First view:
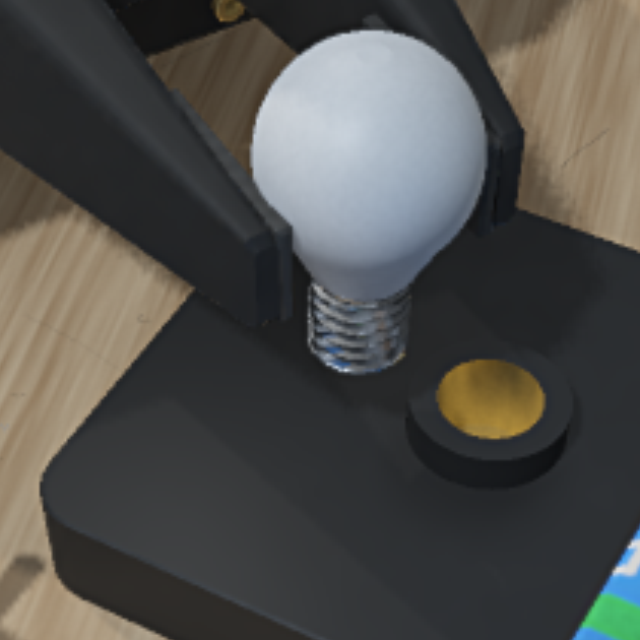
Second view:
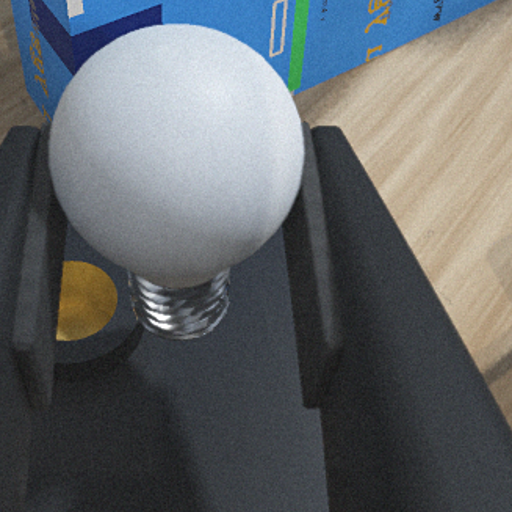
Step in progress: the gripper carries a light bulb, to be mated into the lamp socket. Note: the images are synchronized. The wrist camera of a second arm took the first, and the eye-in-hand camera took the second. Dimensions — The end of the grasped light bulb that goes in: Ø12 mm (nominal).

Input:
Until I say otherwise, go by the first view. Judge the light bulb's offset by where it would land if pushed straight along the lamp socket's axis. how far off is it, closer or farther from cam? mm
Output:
closer, 3.1 mm
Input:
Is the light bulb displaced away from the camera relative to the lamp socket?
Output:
No
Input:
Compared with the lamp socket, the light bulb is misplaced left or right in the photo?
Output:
Left
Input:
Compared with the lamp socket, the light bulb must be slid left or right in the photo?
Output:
Right
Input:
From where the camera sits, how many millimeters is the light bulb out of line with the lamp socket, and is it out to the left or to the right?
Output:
16.6 mm, to the left
